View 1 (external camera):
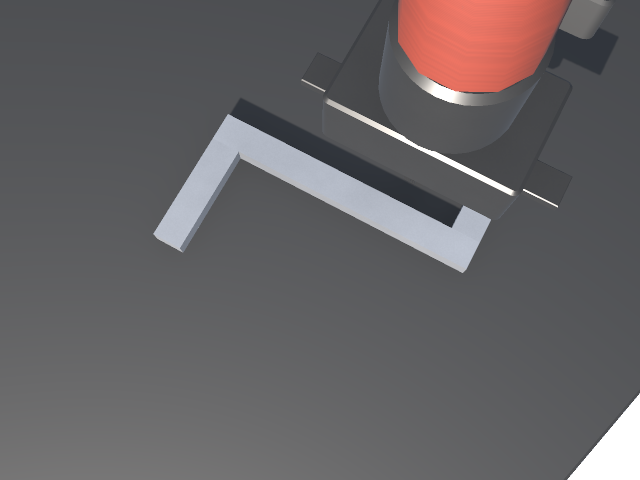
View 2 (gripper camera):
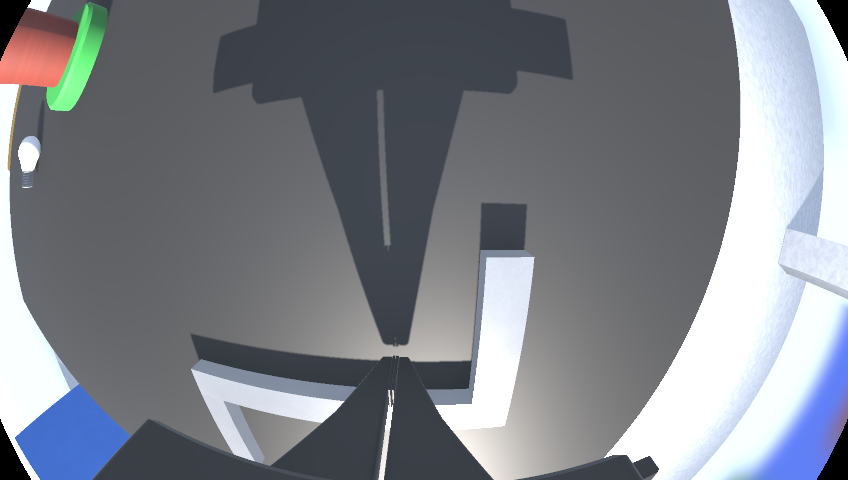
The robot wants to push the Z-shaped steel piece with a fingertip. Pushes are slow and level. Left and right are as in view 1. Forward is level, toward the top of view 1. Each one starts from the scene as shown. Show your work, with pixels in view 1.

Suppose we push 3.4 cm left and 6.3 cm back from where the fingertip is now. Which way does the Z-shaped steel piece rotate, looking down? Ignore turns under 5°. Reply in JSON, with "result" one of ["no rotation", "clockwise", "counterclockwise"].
Center of mass: (343, 192)
Path: (415, 177) to (355, 289)
Looking along the push, its line passes 3.1 cm left of the center of mass.
Pushing on the left turns it clockwise.
Answer: {"result": "clockwise"}

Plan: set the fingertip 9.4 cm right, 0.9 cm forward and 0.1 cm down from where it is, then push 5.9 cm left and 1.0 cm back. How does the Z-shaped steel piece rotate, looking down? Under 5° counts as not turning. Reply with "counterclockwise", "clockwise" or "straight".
Center of mass: (343, 192)
Path: (581, 162) to (477, 178)
Looking along the push, its line passes 0.4 cm left of the center of mass.
That leaves almost no lever to turn it.
Answer: straight

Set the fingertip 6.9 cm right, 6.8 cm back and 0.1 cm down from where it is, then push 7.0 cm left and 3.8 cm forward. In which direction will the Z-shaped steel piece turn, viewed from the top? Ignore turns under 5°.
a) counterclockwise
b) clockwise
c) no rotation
Center of mass: (343, 192)
Path: (547, 297) to (415, 229)
The line of the push goes through the center of mass.
That leaves almost no lever to turn it.
Answer: c

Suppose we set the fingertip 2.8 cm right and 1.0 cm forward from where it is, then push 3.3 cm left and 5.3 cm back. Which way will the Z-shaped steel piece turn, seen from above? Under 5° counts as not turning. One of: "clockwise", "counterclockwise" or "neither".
Center of mass: (343, 192)
Path: (464, 161) to (408, 253)
Looking along the push, its line passes 4.8 cm left of the center of mass.
Pushing on the left turns it clockwise.
Answer: clockwise

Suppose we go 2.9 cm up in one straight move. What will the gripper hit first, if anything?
Path of the gripper's tip: (415, 177) to (422, 158)
Height above the table: 0.6 cm to 3.5 cm
Nothing is in the way.
Answer: Nothing
